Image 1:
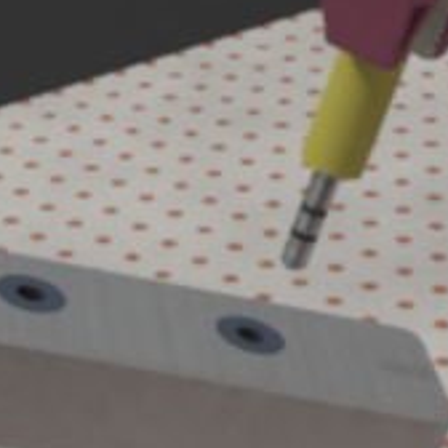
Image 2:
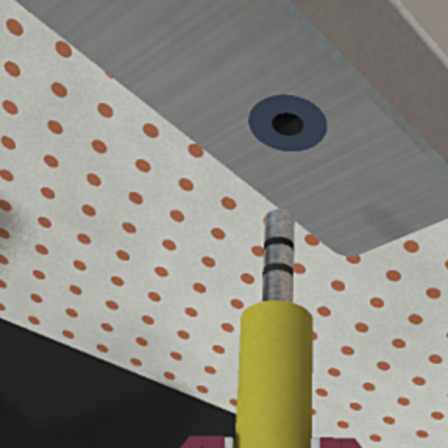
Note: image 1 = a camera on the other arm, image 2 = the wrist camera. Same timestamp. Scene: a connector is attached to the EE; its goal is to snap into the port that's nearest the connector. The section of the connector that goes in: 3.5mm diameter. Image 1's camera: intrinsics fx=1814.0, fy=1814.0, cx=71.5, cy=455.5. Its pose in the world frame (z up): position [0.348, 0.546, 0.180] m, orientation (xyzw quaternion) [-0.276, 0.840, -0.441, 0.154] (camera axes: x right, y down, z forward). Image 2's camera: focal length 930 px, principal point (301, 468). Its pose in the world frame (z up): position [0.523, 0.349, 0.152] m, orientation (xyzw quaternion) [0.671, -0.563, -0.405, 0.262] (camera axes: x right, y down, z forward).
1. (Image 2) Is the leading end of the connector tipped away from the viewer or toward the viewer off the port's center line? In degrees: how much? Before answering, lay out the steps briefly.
If it were straight, the connector would be seen about 53° from end-on
It's seen about 53° from end-on
Its tail end leans 53 - 53 = 0°
Answer: 0 degrees

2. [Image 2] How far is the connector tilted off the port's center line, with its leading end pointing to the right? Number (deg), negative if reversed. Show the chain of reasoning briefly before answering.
Leading end at (279, 215)
20 mm back along its center line: (275, 368)
If it were straight, that would be at (262, 367)
The difference has a component of 12.7 px to the right
At about 9.23 px/mm, that's 12.7 / 9.23 = 1.4 mm
Its tail end leans asin(1.4 / 20) = 4° that way, so its leading end points to the left
Answer: -4

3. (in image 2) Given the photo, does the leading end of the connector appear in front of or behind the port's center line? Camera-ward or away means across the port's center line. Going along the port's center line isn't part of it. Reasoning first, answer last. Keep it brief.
Image 2: leading end at (279, 215), port at (287, 124)
Image 1: leading end at (291, 266), port at (250, 335)
Let g be the gap along the axis, d the offset away from image 2's camera, and s the offset to the right in image 2
s ≈ 0.2 mm
In image 2 it looks 10.0 mm out along the axis: 0.75 g + 0.67 d = 10.0
In image 1 it looks 9.8 mm out along the axis: 0.89 g - 0.21 d + 0.4 s = 9.8
Solving: g = 11.4 mm, d = 2.1 mm
Answer: behind
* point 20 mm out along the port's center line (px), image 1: (298, 198)
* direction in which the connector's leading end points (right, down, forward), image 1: [-0.28, 0.83, 0.48]
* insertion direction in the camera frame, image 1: [-0.24, 0.81, 0.53]
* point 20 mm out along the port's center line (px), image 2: (271, 266)
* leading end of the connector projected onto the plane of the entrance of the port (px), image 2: (288, 137)
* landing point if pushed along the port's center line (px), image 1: (264, 343)
